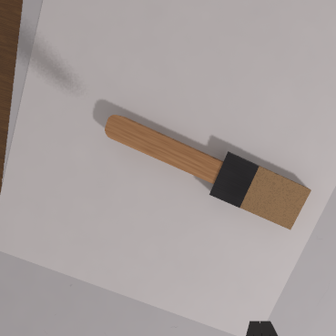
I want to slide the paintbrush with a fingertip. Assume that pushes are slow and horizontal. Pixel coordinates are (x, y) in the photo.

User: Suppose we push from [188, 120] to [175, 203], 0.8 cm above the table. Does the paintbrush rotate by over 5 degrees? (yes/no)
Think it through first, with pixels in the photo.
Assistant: In the photo, it goes mostly down.
The center of mass is at [220, 173].
The push's line passes left of the center of mass.
Pushing down, left of the center of mass, turns it counterclockwise.
Answer: yes
